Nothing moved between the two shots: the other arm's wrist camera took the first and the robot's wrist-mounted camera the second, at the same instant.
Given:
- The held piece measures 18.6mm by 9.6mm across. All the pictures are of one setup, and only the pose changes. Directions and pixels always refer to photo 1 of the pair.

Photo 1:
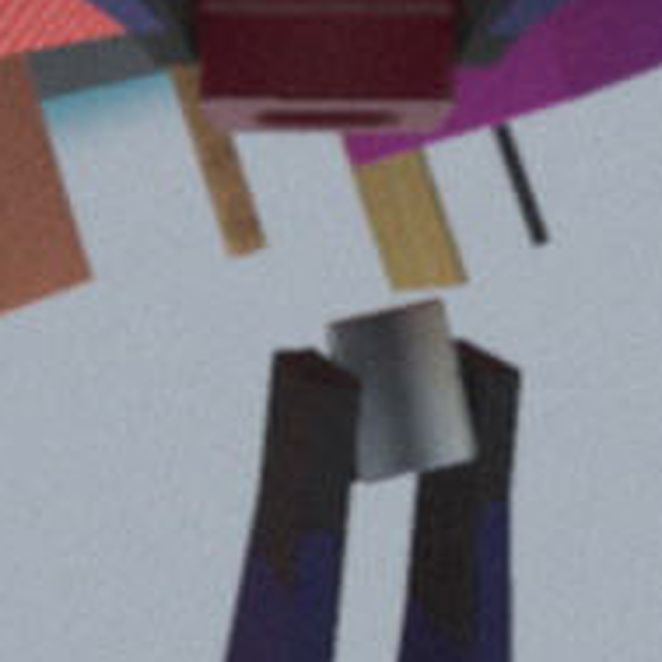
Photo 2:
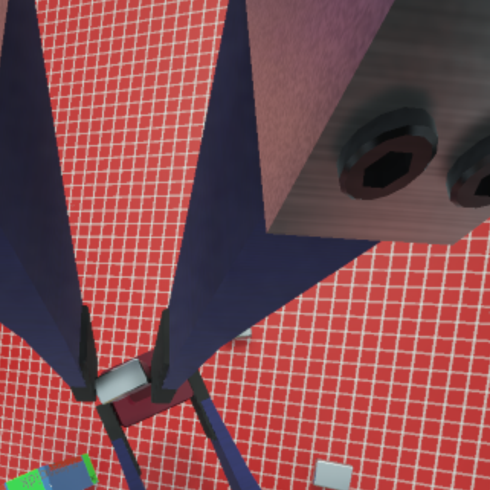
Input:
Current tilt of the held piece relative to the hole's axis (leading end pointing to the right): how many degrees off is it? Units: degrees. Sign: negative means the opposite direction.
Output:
-11.1

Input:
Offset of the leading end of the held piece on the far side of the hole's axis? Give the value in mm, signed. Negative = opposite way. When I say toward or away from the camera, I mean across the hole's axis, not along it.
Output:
3

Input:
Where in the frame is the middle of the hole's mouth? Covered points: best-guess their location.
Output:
(328, 118)

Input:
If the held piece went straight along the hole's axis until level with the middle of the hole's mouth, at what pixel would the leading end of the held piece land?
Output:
(380, 121)

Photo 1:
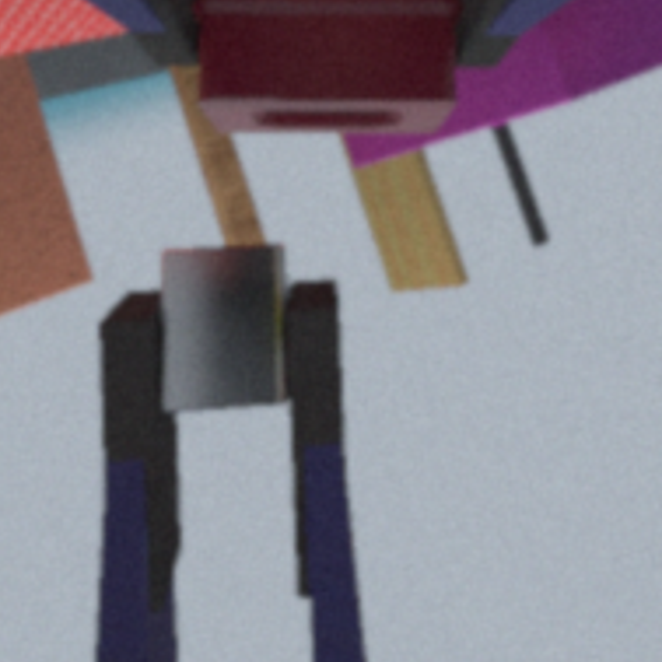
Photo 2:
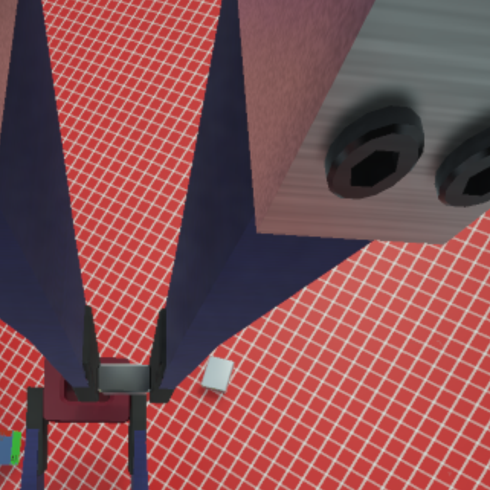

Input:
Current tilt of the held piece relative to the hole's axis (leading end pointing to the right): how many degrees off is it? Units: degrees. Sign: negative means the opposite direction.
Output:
-2.6

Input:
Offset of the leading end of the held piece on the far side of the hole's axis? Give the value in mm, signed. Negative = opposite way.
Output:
2

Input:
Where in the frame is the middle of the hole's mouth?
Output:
(328, 118)

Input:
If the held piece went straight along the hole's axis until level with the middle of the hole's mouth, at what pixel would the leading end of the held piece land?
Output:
(230, 120)

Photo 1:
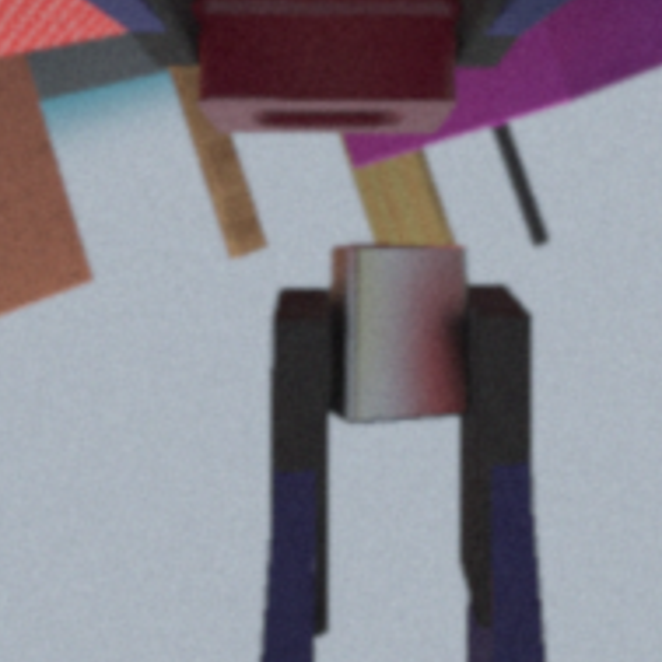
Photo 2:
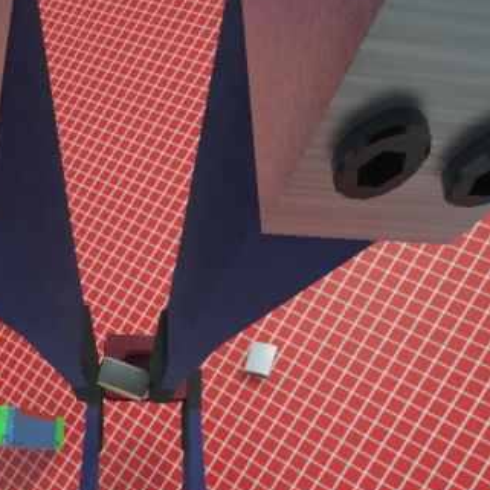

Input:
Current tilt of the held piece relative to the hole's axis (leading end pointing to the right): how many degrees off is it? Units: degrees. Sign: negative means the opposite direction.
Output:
0.5

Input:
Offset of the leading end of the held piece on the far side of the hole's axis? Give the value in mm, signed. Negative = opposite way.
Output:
-9

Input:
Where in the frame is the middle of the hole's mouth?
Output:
(328, 118)

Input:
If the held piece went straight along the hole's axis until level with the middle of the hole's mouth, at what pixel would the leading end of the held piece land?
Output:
(396, 107)

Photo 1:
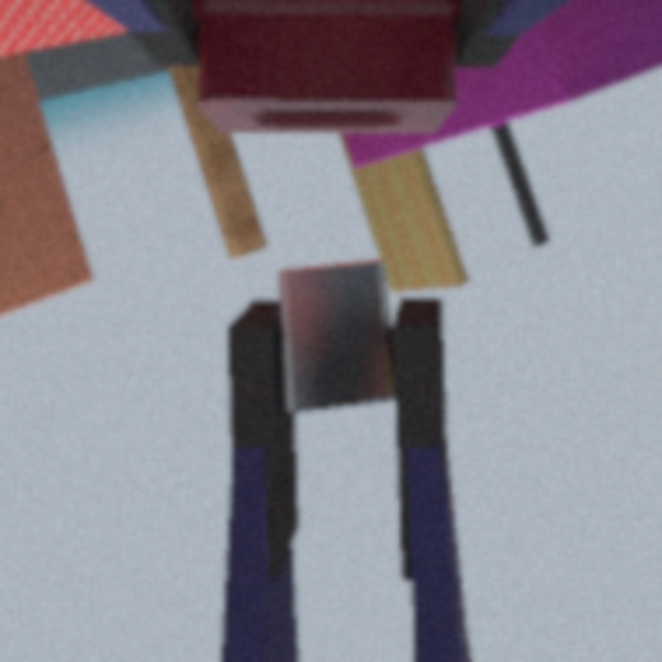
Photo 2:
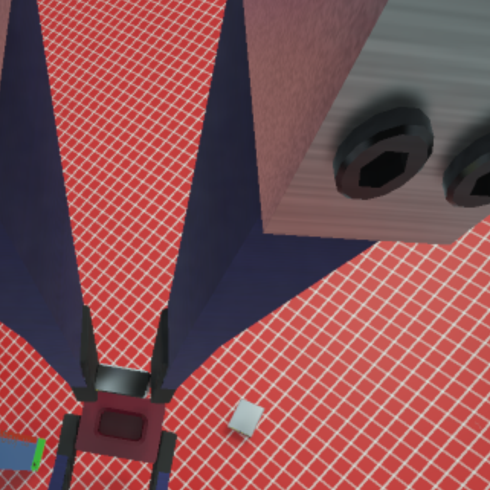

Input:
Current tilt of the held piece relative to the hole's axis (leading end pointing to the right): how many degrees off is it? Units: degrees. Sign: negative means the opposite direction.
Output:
-4.9

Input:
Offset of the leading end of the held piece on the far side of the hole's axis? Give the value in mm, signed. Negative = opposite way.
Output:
19

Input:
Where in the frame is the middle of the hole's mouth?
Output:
(328, 118)

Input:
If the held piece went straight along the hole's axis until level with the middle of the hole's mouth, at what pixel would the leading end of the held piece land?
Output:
(332, 137)

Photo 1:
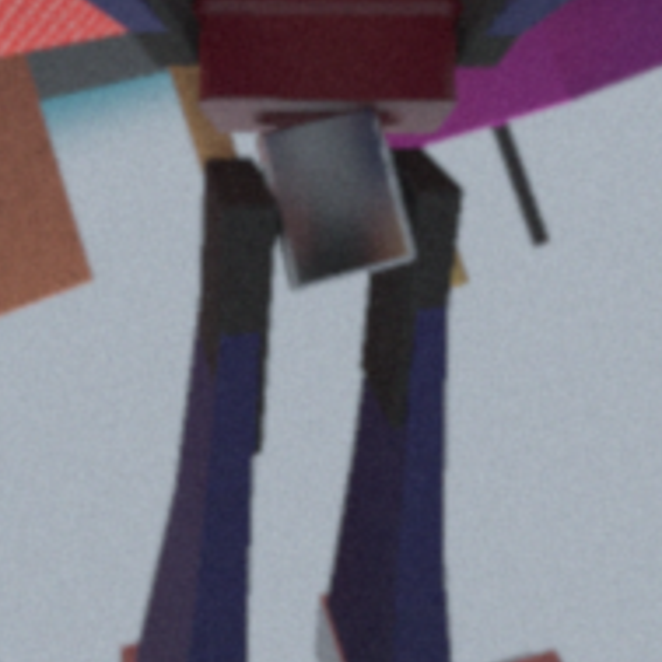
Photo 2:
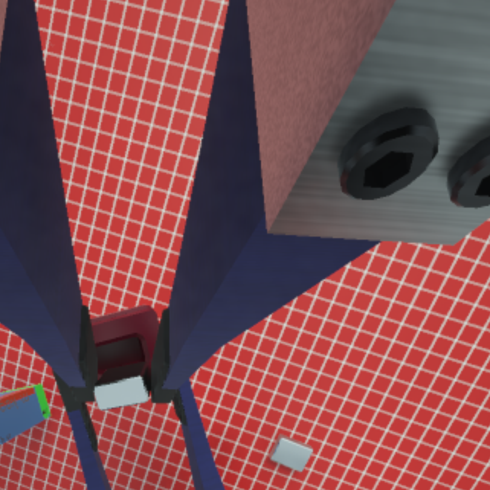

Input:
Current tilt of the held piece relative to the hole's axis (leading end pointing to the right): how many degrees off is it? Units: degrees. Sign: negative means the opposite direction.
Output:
-14.4

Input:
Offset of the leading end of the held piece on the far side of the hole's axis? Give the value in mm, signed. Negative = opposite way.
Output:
-8

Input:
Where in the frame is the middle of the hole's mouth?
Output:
(328, 118)

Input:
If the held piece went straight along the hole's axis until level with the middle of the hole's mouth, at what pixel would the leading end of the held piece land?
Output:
(316, 109)

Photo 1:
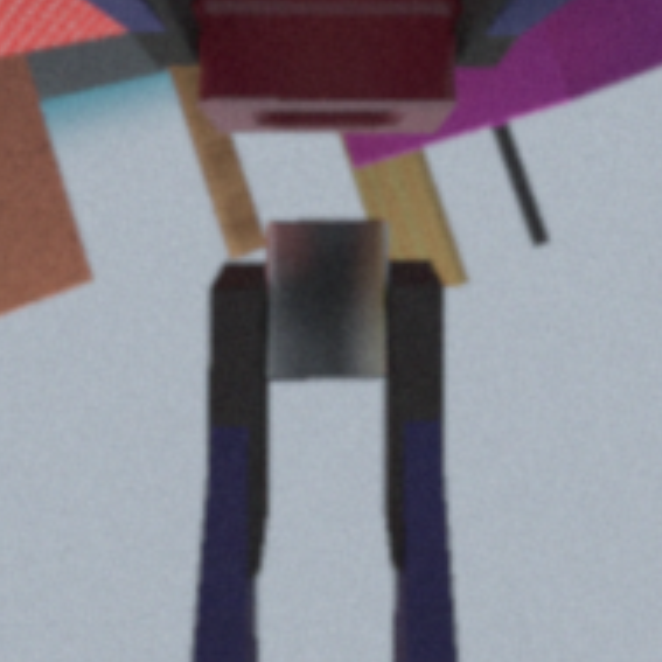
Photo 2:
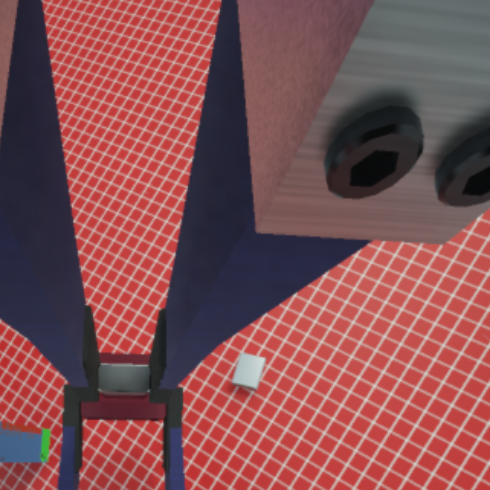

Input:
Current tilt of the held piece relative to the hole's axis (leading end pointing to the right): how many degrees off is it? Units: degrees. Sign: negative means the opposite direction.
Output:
0.0

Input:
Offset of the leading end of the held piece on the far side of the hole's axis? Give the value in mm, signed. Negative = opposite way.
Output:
0

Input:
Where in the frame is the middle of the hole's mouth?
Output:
(328, 118)

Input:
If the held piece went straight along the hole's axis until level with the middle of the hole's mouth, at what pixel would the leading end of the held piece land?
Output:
(328, 118)
